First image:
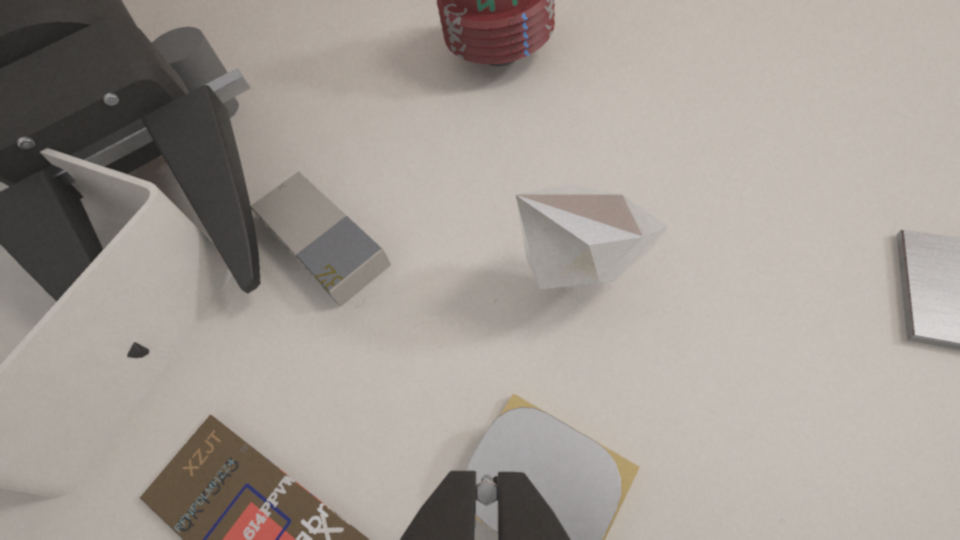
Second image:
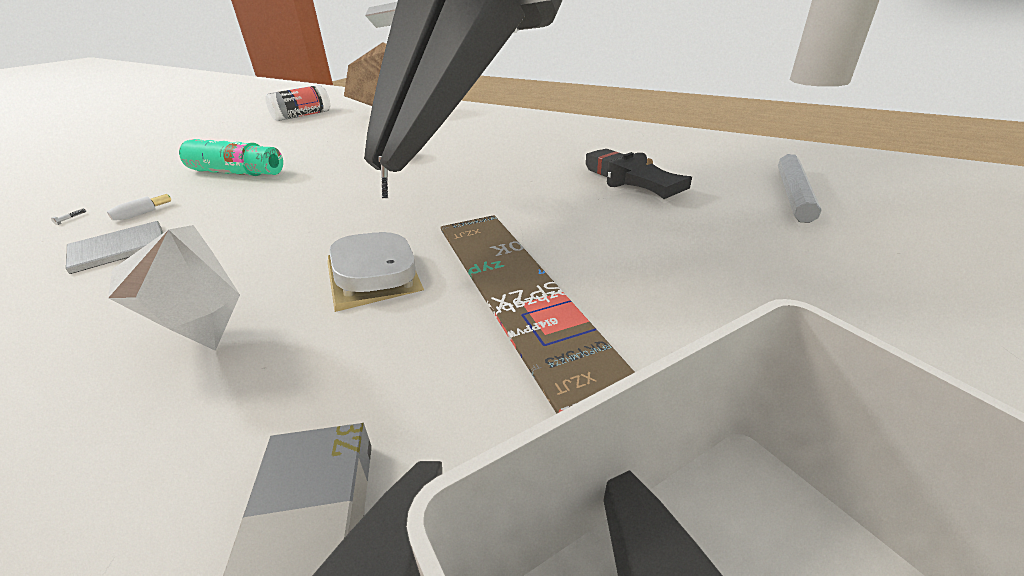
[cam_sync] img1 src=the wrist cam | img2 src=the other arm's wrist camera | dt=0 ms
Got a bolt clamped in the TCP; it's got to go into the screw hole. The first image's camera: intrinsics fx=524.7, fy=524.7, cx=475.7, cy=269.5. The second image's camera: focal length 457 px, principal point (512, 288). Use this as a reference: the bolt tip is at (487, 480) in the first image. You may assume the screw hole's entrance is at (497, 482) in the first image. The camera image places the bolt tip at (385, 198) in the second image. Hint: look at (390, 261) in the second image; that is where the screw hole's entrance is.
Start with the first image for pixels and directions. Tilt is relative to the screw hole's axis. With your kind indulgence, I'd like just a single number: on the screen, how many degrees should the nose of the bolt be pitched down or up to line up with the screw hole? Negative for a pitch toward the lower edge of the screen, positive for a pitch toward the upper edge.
-13°

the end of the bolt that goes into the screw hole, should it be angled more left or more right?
right
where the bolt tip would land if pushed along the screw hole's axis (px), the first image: (504, 488)
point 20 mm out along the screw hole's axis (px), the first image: (485, 476)
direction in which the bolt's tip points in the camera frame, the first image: [0.02, 0.23, 0.97]
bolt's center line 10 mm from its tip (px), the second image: (384, 174)
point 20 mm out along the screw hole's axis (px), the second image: (387, 222)
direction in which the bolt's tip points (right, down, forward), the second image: [-0.06, 0.96, 0.29]

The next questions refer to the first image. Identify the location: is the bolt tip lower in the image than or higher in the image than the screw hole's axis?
lower

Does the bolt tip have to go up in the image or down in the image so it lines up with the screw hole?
up
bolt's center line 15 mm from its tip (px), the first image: (486, 491)
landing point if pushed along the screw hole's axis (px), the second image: (390, 258)
